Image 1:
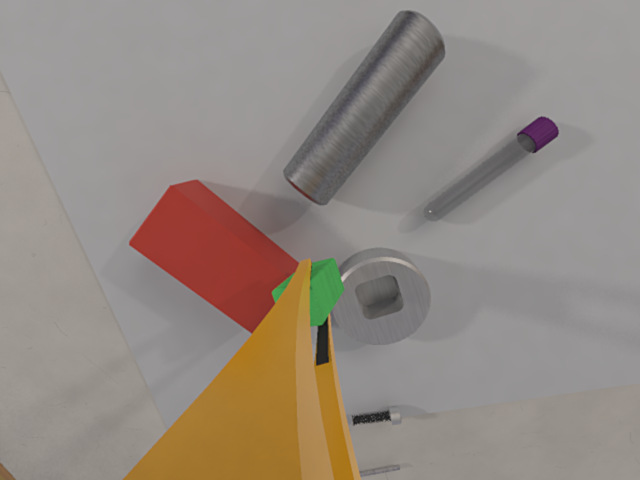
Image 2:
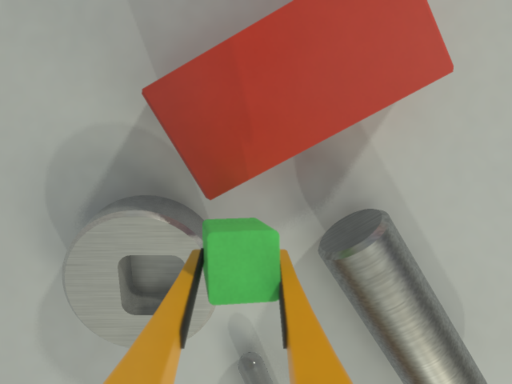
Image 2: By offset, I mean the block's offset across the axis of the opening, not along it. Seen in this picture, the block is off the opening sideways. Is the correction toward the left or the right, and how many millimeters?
Toward the left, 23 mm

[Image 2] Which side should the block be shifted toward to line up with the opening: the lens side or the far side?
the far side

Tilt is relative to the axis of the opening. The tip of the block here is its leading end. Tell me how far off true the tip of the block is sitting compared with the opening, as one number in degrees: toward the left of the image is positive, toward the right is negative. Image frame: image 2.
3°

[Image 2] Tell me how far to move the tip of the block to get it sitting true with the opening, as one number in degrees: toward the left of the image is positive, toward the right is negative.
-3°

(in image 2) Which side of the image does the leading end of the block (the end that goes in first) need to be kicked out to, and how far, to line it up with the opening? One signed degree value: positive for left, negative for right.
-3°

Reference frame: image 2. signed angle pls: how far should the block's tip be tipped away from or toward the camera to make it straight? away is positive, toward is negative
-18°
